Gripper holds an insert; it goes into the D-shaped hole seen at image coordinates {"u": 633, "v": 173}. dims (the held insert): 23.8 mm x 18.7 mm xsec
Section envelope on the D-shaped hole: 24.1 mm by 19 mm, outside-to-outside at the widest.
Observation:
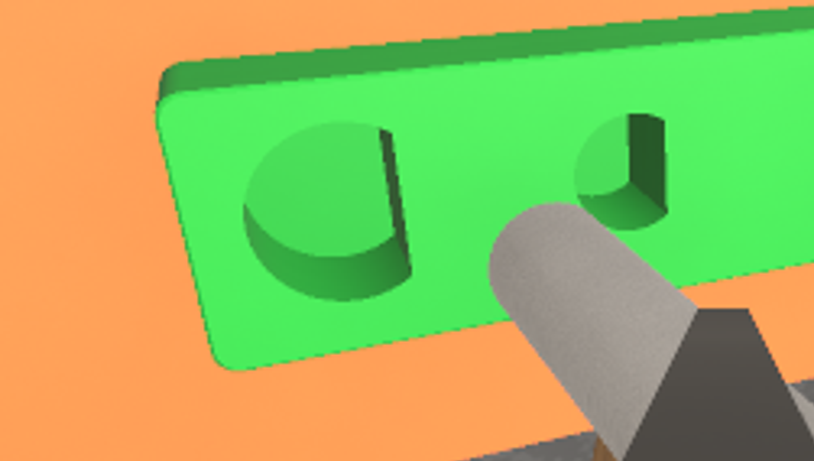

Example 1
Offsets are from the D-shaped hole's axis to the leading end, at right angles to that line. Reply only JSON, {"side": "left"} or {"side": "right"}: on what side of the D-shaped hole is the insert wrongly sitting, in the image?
{"side": "left"}

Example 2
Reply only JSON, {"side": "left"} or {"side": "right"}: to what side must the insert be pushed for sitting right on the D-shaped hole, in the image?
{"side": "right"}

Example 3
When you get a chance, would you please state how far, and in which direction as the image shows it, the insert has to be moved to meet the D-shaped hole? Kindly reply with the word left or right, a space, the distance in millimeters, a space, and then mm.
right 21 mm

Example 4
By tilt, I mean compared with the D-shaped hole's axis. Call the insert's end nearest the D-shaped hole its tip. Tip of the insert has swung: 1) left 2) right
1

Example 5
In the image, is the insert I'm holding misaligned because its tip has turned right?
No

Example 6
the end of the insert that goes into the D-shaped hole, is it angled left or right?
left

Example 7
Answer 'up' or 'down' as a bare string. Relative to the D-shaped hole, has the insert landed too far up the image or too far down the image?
down

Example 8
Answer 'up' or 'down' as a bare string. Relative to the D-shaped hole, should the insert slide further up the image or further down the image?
up

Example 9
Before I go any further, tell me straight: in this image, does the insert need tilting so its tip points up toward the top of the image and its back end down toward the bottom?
Yes
